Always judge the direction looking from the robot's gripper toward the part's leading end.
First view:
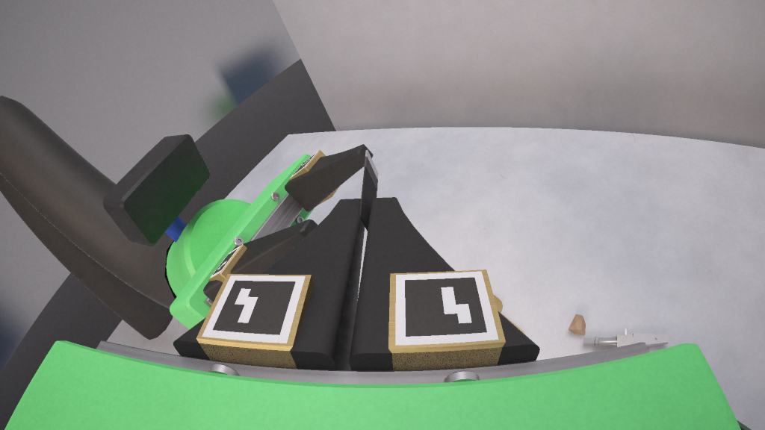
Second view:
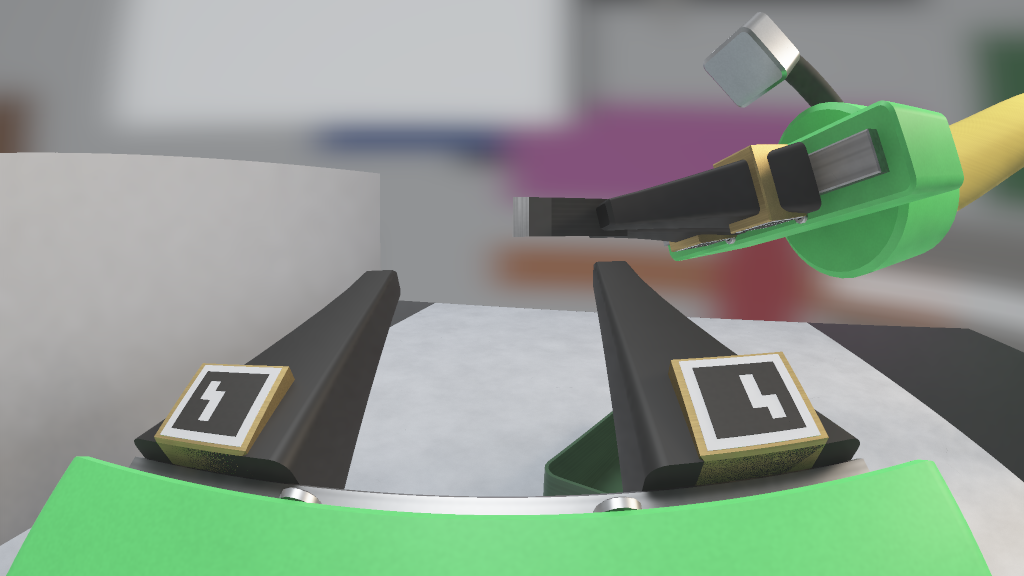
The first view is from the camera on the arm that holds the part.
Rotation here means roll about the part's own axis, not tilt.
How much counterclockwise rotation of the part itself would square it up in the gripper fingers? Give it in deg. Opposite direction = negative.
-15.9
